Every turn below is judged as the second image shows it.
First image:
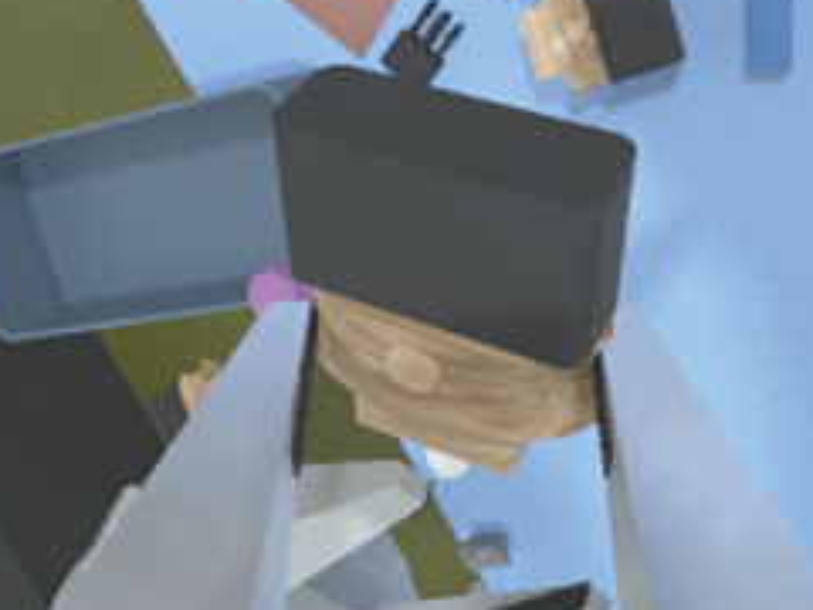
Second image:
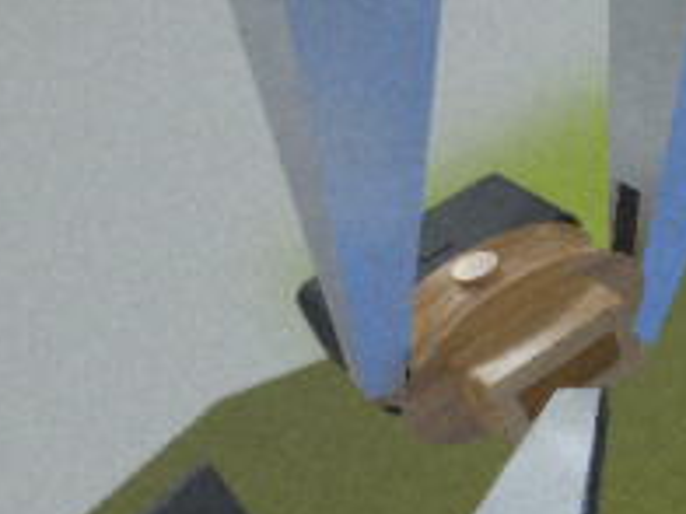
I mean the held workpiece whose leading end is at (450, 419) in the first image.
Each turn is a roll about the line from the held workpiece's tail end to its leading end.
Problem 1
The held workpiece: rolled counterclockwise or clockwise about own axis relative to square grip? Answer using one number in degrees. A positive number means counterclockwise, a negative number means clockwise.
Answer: 26
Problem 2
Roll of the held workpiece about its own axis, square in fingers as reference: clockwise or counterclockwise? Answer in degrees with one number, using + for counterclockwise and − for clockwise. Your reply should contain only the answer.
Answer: 26
